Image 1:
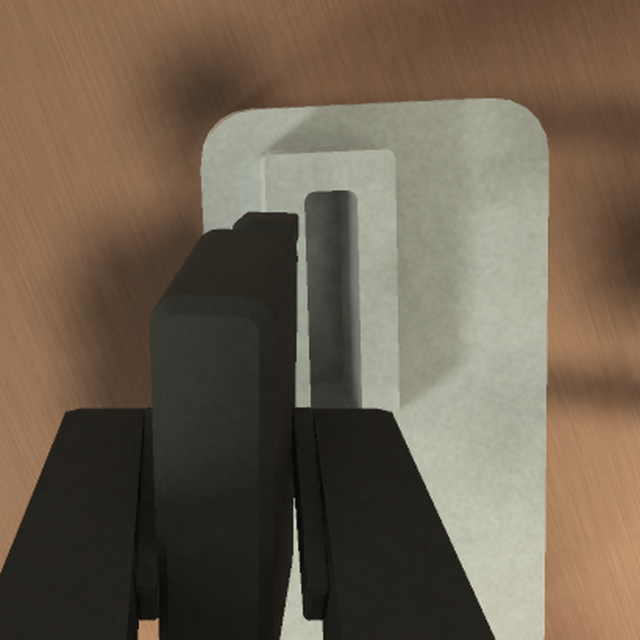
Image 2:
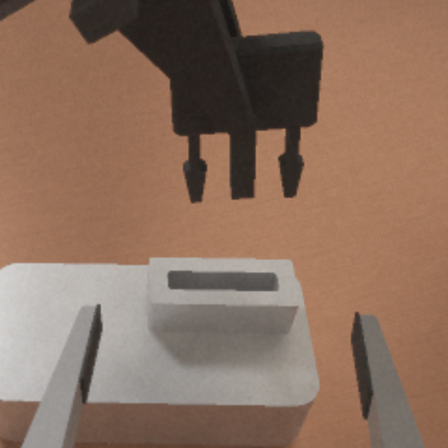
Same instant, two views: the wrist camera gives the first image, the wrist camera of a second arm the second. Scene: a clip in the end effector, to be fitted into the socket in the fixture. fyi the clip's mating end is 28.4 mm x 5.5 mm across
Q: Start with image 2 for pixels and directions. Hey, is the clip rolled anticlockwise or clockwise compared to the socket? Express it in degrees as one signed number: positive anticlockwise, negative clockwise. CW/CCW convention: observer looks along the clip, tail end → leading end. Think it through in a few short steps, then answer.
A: Across its leading end, its midline runs from [190, 196] to [294, 190]
Matched to the socket, that would run from [190, 198] to [294, 189]
So it's rolled about 3° clockwise
Answer: -3

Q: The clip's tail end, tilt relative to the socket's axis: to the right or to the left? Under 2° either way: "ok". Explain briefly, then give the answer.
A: Leading end at [242, 193]
30 mm back along its center line: [243, 80]
If it were straight, that would be at [264, 92]
The difference has a component of 23.2 px to the left
At about 4.62 px/mm, that's 23.2 / 4.62 = 5.0 mm
Its tail end leans asin(5.0 / 30) = 10° that way, so its leading end points to the right
Answer: left

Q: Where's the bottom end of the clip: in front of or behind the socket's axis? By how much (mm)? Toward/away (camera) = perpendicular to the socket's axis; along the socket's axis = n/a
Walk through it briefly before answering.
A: Image 2: leading end at [242, 193], socket at [222, 280]
Image 1: leading end at [270, 332], socket at [333, 308]
Let g be the gap along the axis, d the offset away from image 2's camera, and s the offset to the right in image 2
s ≈ 0.0 mm
In image 2 it looks 22.1 mm out along the axis: 0.65 g + 0.76 d = 22.1
In image 1 it looks -1.3 mm out along the axis: 0.22 g - 0.67 d - 0.71 s = -1.3
Solving: g = 22.9 mm, d = 9.5 mm
Answer: behind, 9.5 mm

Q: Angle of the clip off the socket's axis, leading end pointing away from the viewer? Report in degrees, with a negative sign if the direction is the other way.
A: -8
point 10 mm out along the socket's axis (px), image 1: [343, 324]
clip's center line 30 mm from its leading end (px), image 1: [229, 464]
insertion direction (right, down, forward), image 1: [0.00, -0.18, 0.98]
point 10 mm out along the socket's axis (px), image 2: [228, 255]
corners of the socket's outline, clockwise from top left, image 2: [167, 270], [276, 272], [279, 291], [168, 289]
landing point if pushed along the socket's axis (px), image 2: [228, 255]
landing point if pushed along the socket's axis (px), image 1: [259, 293]

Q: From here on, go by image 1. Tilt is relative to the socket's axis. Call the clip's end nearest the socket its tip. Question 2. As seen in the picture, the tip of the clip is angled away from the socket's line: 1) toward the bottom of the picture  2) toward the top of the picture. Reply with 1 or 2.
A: 2

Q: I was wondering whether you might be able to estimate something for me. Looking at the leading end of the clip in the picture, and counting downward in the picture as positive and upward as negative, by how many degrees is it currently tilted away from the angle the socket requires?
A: -8°

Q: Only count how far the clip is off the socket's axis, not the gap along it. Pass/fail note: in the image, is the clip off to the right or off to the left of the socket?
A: Off to the left
